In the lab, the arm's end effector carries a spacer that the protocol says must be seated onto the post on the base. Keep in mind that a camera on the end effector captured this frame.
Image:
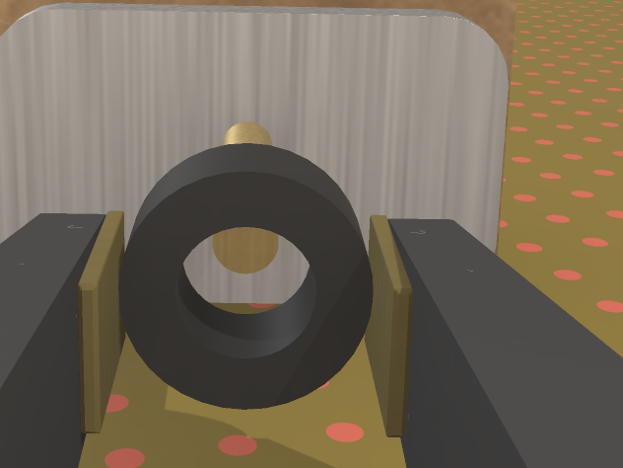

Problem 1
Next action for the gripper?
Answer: It's lined up and straight, so guide it straight on.
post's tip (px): [245, 242]
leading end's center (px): [246, 254]
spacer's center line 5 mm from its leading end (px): [246, 274]
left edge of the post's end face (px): [212, 242]
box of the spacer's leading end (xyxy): [131, 143, 361, 360]
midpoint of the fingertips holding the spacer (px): [246, 276]
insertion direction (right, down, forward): [-0.01, -0.24, 0.97]
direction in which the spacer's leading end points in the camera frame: [-0.01, -0.24, 0.97]
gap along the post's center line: 2.3 mm
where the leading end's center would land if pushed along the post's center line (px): [246, 246]
